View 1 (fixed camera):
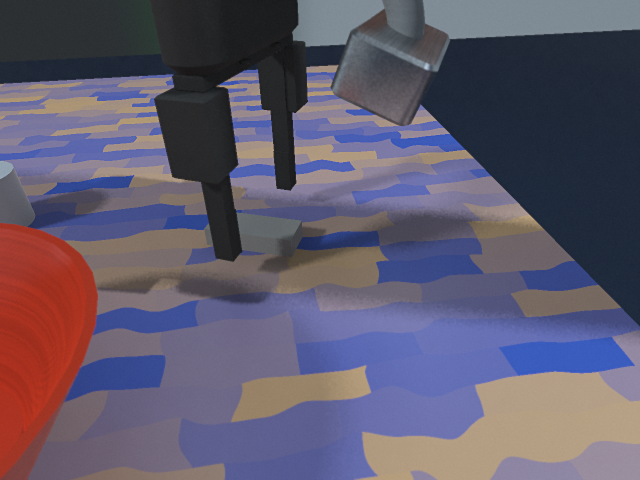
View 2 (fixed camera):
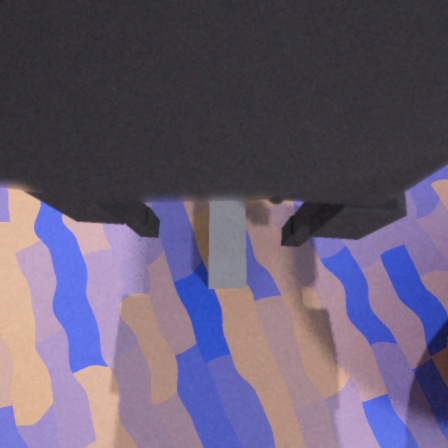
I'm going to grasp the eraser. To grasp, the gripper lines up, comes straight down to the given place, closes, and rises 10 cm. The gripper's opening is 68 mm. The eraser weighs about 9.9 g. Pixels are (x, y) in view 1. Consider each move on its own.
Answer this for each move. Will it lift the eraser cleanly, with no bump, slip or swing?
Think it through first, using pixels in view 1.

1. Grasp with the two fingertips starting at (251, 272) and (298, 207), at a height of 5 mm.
Way in: clear.
The fingers overlap it by 6 mm from their tips.
Width at the pads: 20 mm
Once gripped, the pads press on it head-on.
Weight: about 9.9 g
Center of mass: (254, 232), 14 mm horizontally from the middle of where it's gripped
The pads can hold that.
Answer: Yes.

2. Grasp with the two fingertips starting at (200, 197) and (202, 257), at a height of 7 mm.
Way in: clear.
The fingers overlap it by 4 mm from their tips.
They meet a corner or a slope.
That's too steep for friction to hold.
Answer: No.

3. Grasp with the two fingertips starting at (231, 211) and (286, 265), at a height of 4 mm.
Way in: clear.
The fingers overlap it by 7 mm from their tips.
Width at the pads: 41 mm
Once gripped, the pads press on it about 5° from head-on.
Weight: about 9.9 g
Center of mass: (254, 232), 1 mm horizontally from the middle of where it's gripped
The pads can hold that.
Answer: Yes.

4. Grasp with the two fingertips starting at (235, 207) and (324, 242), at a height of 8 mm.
Way in: clear.
The fingers overlap it by 3 mm from their tips.
They meet a corner or a slope.
That's too steep for friction to hold.
Answer: No.

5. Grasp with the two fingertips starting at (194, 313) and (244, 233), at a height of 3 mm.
Way in: a finger hits the eraser at (235, 221).
Answer: No.

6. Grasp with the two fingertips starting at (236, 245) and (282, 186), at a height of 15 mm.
Way in: clear.
Between the pads: nothing. They close 3 mm short of it.
Answer: No.

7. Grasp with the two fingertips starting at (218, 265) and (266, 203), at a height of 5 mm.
Way in: clear.
The fingers overlap it by 6 mm from their tips.
Width at the pads: 20 mm
Once gripped, the pads press on it head-on.
Weight: about 9.9 g
Center of mass: (254, 232), 6 mm horizontally from the middle of where it's gripped
The pads can hold that.
Answer: Yes.

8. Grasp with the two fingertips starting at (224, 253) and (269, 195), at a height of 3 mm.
Way in: clear.
The fingers overlap it by 9 mm from their tips.
Width at the pads: 22 mm
Once gripped, the pads press on it about 10° from head-on.
Weight: about 9.9 g
Center of mass: (254, 232), 10 mm horizontally from the middle of where it's gripped
The pads can hold that.
Answer: Yes.
